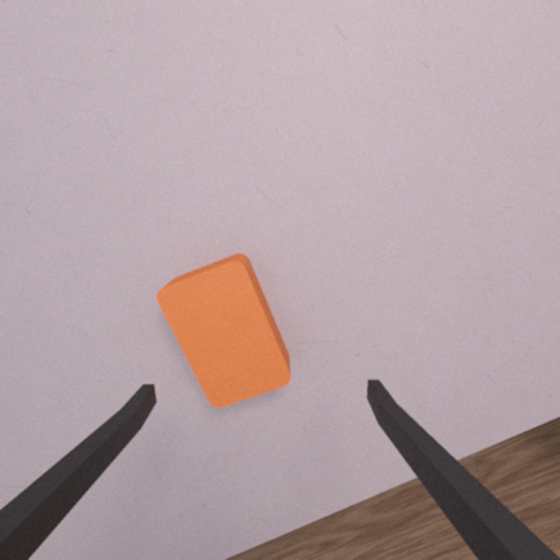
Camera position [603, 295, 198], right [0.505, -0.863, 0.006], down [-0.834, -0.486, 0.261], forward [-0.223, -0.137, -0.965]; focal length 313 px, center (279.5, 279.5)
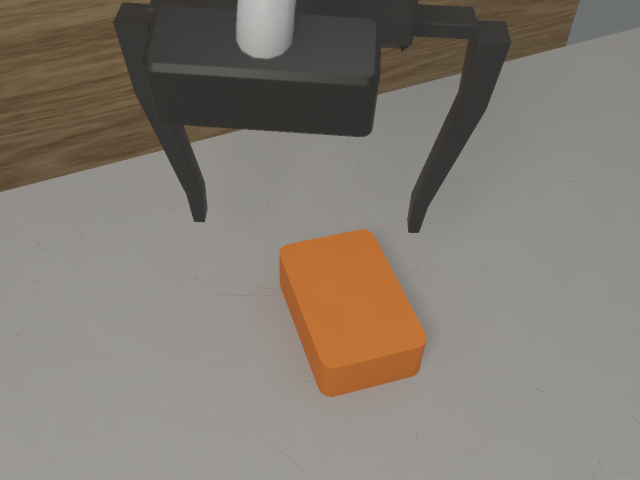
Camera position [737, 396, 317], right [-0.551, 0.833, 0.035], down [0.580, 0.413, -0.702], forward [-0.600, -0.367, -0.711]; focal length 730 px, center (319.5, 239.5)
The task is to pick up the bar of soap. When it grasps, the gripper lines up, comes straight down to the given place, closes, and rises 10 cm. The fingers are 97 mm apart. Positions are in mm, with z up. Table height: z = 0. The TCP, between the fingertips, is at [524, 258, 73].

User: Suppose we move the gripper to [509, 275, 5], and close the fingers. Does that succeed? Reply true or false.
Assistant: true
